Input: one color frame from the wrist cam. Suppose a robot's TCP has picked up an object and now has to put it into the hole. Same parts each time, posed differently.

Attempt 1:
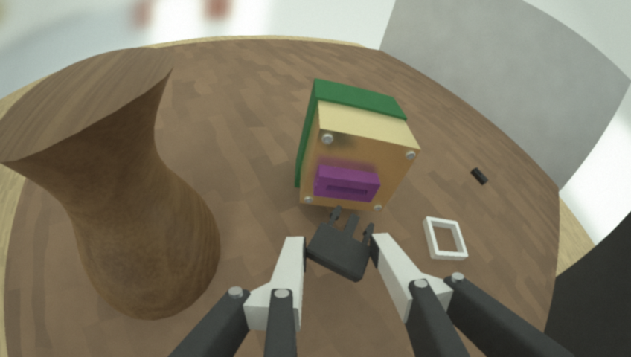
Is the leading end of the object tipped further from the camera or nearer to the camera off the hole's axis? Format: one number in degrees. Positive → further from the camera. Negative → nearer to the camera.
12.7
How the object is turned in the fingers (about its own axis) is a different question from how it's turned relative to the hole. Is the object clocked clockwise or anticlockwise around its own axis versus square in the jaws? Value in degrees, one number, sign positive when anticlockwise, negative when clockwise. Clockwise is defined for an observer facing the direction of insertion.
-17.8
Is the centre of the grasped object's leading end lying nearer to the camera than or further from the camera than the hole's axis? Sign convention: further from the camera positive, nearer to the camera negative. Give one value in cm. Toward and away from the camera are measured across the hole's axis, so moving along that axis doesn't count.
-0.17
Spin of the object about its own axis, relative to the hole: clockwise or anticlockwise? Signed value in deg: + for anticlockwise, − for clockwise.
-3.0
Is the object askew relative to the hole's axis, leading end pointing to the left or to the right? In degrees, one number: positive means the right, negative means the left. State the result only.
23.0

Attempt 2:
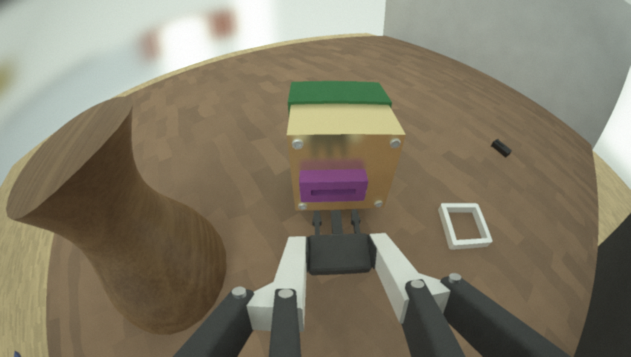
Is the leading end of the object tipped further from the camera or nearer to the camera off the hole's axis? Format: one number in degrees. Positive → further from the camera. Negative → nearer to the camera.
0.0
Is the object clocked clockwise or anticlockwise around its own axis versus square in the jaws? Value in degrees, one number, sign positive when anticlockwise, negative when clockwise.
0.0
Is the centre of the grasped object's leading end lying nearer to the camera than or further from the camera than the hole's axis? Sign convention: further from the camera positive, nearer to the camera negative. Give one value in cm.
0.00
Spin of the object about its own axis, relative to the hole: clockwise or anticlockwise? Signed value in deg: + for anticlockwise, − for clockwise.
0.0
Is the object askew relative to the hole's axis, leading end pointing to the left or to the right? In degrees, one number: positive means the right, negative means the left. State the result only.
0.0

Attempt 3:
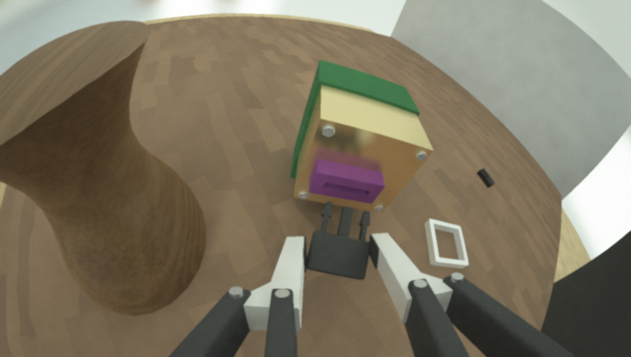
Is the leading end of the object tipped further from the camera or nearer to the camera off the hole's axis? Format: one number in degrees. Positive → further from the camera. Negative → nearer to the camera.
-14.7
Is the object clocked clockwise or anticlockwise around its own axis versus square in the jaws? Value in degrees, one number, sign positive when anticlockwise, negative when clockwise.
-9.4
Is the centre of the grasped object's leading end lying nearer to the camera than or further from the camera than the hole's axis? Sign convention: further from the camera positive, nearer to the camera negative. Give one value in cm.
0.00
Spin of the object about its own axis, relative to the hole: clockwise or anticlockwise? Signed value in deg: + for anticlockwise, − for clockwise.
3.6
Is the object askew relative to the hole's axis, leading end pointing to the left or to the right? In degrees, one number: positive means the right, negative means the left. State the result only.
13.1
